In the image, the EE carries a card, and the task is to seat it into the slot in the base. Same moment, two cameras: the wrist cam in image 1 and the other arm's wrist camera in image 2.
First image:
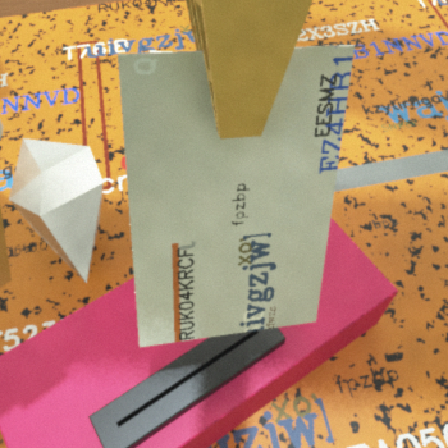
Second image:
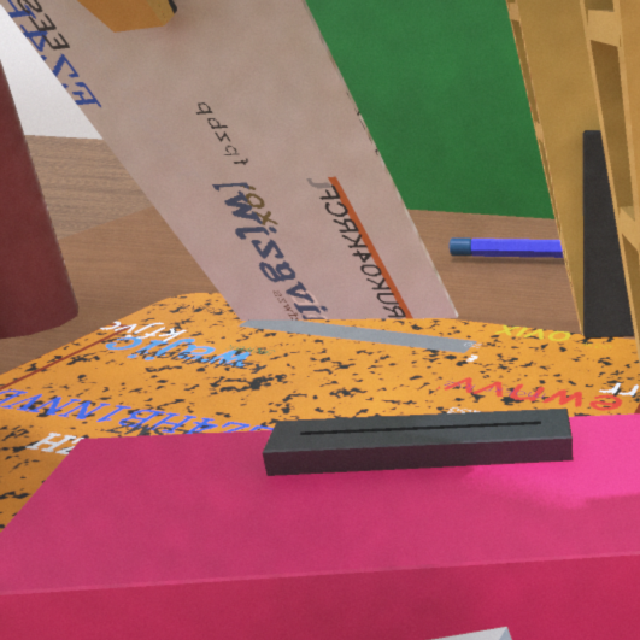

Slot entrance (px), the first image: (190, 375)
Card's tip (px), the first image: (230, 333)
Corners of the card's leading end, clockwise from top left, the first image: (144, 344), (310, 320), (311, 322), (144, 347)
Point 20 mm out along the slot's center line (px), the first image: (186, 358)
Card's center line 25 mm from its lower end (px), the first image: (232, 267)
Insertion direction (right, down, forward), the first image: [0.02, 0.59, 0.81]
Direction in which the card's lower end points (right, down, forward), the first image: [-0.02, 0.88, 0.47]
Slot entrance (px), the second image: (422, 428)
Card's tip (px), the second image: (345, 318)
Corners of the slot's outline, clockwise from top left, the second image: (304, 431), (537, 421), (538, 424), (302, 435)
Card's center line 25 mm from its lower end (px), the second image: (287, 225)
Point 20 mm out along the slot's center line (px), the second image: (413, 347)
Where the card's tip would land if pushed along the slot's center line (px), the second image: (361, 425)
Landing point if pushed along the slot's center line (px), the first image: (230, 358)
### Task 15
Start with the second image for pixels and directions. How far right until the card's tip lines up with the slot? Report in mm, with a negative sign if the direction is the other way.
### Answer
+13
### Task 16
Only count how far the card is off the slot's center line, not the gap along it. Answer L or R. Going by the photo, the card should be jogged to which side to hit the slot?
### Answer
R
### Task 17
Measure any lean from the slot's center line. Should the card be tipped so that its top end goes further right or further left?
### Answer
right
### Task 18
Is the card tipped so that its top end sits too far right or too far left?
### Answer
left
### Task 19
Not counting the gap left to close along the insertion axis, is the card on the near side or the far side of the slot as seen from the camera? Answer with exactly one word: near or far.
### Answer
far
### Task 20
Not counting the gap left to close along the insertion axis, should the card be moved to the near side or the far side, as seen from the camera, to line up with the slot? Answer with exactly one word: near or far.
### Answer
near
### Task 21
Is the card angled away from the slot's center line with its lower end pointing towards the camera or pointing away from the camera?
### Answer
Away
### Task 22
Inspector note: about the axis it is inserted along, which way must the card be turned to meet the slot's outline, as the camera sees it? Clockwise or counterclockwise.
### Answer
counterclockwise
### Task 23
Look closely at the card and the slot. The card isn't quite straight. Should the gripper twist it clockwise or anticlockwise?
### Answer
anticlockwise
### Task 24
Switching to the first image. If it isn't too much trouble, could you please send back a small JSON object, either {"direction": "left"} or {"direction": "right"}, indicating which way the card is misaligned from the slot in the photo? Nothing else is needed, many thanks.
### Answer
{"direction": "right"}
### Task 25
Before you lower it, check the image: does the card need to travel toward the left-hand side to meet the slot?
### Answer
Yes
